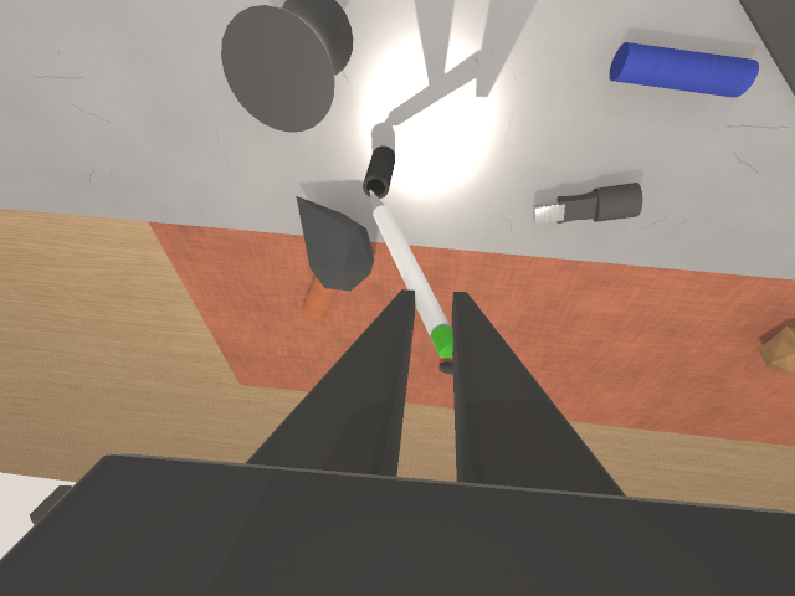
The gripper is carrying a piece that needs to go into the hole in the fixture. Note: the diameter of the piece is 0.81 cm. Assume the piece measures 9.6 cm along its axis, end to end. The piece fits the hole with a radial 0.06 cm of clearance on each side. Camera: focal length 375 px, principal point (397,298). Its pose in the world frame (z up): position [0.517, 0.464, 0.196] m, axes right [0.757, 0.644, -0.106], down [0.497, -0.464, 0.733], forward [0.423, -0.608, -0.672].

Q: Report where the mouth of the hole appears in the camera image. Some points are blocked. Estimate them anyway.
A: (375,187)
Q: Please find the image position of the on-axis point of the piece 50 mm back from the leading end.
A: (405,260)
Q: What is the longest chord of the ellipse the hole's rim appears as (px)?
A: 19 px
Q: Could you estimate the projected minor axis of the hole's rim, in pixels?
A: 16 px
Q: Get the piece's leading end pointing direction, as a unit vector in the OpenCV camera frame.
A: [-0.33, -0.74, 0.58]
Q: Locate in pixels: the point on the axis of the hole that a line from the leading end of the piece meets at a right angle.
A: (374,193)
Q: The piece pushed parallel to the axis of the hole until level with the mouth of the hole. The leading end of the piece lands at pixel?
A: (371,184)
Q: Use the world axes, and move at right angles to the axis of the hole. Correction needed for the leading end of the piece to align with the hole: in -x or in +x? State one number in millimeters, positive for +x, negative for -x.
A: +2.4
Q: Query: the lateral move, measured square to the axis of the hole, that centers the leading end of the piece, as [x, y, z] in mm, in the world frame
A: [2.4, 0.2, 0.0]
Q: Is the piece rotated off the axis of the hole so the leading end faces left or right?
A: left
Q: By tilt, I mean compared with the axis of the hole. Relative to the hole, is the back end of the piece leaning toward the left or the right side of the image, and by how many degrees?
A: Toward the right side, 25.5 degrees
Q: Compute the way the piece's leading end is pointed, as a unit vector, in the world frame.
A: [-0.37, -0.22, -0.90]
